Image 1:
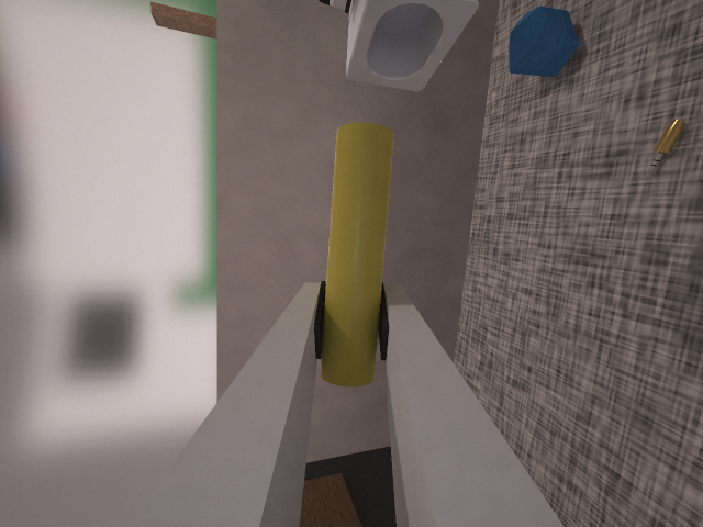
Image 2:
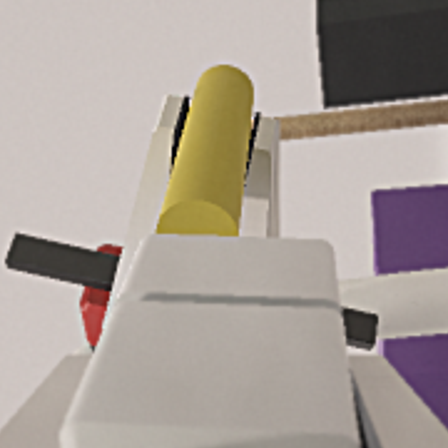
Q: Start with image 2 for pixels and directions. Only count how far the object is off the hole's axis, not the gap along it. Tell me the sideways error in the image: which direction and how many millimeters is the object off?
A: Left, 8 mm
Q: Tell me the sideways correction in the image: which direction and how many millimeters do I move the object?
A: Right, 8 mm
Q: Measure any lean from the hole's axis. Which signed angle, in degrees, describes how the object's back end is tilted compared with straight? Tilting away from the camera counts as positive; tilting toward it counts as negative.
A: -9°
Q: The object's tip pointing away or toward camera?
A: away
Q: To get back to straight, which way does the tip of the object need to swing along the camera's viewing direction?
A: Toward the camera
